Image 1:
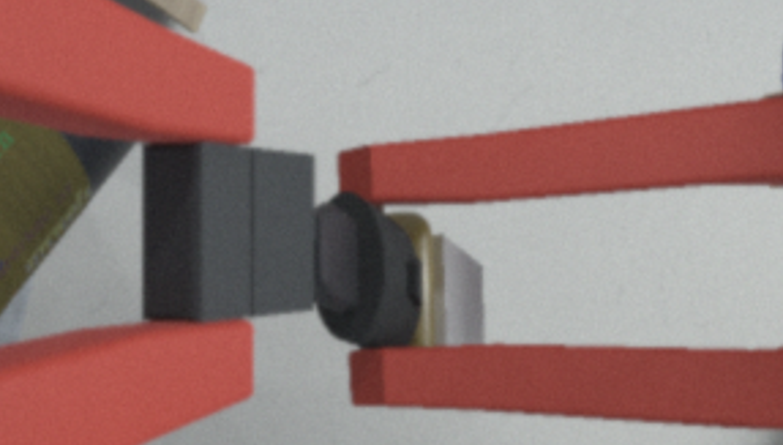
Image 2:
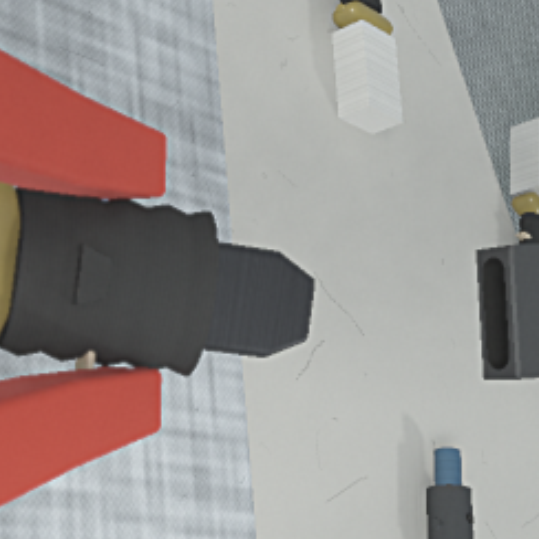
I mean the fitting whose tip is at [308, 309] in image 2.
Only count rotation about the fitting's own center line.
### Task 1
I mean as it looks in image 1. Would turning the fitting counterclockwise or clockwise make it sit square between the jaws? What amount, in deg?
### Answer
0°
